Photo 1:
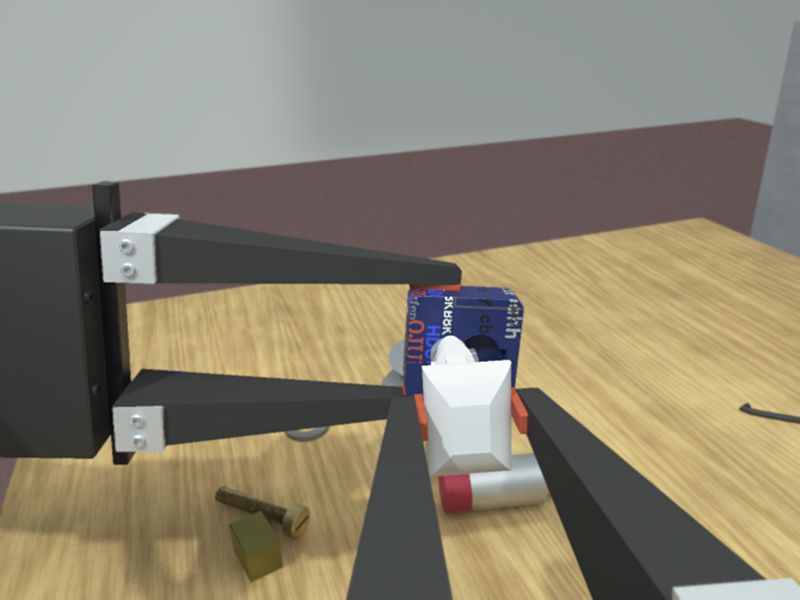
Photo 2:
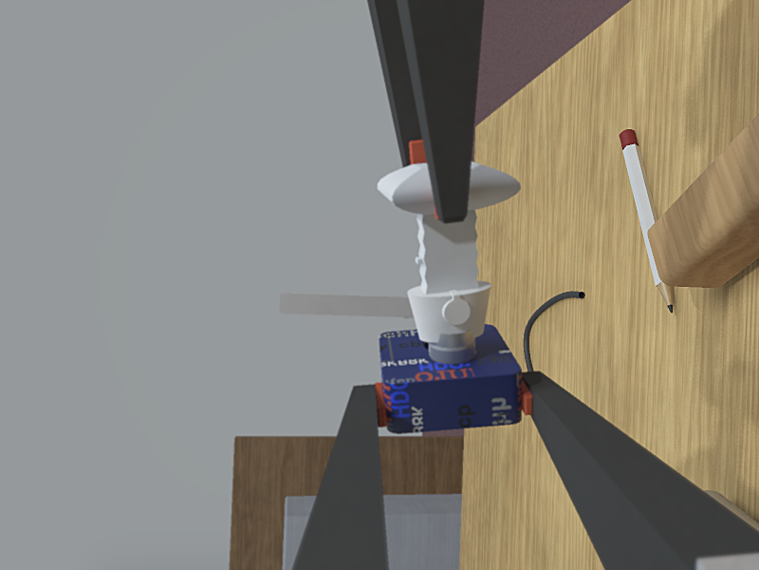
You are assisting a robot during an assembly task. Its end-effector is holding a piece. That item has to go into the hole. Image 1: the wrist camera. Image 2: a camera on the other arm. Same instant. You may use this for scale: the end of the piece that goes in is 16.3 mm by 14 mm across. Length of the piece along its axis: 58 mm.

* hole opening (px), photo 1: (479, 355)
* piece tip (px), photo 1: (449, 354)
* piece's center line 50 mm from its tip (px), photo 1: (467, 417)
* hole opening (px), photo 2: (447, 342)
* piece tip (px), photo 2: (452, 355)
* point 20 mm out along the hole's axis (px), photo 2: (445, 283)
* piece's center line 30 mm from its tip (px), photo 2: (448, 259)
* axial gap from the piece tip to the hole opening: 0.5 mm
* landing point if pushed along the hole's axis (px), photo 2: (452, 356)
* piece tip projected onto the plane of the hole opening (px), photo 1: (449, 354)
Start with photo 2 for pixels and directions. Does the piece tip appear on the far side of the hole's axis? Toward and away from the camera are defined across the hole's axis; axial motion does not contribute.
no
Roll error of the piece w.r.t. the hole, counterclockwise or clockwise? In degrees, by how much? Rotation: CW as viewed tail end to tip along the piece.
counterclockwise, 6°
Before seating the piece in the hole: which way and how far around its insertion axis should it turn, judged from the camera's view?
clockwise 6°
